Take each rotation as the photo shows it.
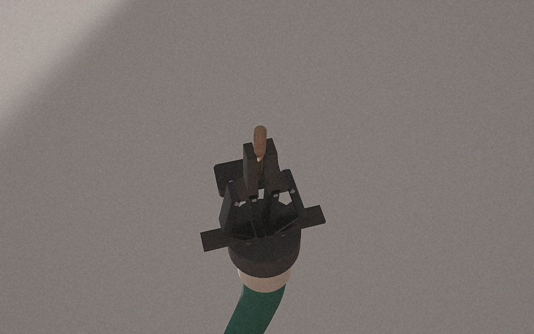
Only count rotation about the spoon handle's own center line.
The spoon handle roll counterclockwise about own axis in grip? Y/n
No
